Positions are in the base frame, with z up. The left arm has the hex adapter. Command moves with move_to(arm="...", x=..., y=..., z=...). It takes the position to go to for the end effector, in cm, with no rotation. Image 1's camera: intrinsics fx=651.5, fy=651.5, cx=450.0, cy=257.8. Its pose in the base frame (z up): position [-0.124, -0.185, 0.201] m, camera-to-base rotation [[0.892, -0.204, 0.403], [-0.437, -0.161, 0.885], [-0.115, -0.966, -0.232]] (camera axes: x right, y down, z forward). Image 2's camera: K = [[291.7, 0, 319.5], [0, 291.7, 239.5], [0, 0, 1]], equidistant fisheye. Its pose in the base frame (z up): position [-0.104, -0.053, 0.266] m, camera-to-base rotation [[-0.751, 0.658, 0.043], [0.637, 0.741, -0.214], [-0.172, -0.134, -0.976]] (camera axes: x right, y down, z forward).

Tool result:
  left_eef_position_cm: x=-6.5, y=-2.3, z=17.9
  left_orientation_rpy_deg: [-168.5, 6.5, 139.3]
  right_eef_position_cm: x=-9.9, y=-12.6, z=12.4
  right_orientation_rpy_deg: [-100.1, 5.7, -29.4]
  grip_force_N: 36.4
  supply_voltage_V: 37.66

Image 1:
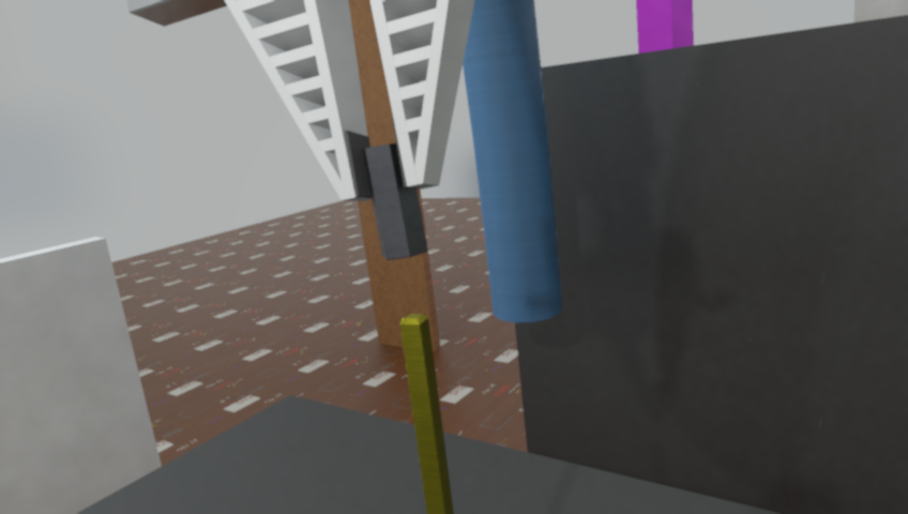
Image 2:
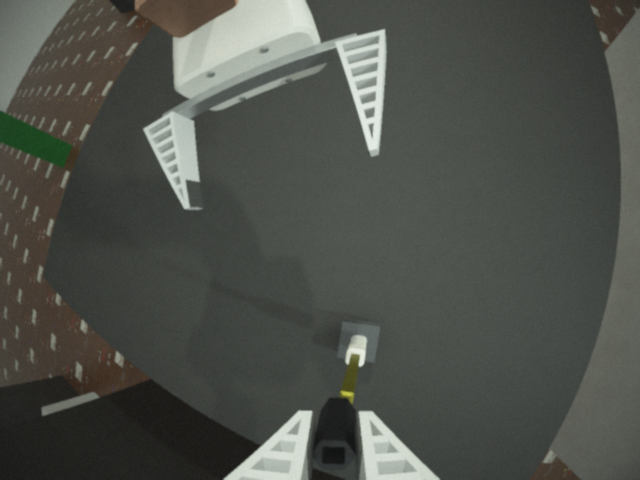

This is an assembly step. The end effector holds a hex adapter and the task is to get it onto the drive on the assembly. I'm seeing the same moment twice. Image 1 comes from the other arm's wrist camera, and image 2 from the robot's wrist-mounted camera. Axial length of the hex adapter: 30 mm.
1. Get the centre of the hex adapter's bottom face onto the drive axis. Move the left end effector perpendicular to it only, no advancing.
move_to(arm="left", x=-6.4, y=-2.0, z=17.9)
